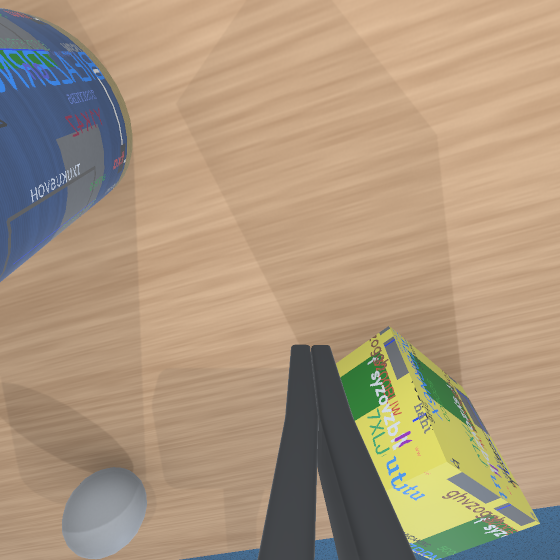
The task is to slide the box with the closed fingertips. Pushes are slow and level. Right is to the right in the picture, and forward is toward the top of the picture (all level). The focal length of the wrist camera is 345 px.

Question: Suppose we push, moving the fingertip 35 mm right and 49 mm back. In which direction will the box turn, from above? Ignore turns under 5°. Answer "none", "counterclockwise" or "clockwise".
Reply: none

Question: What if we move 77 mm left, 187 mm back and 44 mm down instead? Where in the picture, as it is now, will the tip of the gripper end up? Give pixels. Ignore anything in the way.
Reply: [175, 516]

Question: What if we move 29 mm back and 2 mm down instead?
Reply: [304, 426]
